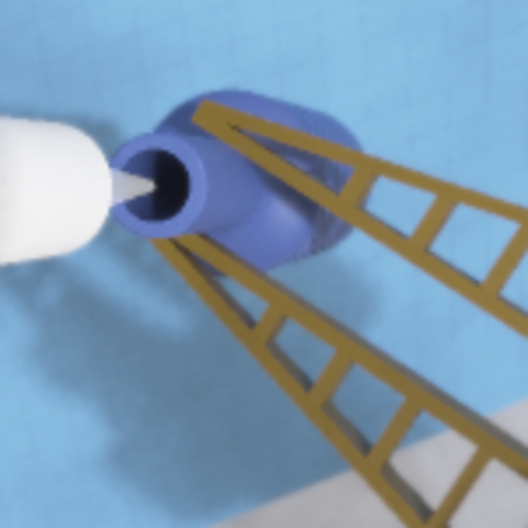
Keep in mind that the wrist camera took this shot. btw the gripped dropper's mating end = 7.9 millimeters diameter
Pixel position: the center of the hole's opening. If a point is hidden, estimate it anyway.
[154, 185]

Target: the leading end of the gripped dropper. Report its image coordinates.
[148, 185]

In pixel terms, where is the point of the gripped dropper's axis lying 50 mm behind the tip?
[30, 189]

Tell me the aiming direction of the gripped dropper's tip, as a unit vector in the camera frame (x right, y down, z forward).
[0.29, 0.01, 0.96]

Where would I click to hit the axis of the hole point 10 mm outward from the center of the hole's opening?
[135, 185]

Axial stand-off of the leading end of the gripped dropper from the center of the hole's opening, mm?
Unclear from nearly end-on: roughly 0 to 16 mm. A look from the side would help.

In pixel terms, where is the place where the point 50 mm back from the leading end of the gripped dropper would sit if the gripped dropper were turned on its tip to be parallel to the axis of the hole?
[30, 188]

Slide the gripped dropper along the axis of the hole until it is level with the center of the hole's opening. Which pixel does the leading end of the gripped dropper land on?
[149, 185]

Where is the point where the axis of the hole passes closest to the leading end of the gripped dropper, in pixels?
[154, 185]

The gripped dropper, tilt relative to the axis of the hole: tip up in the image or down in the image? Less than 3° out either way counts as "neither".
neither
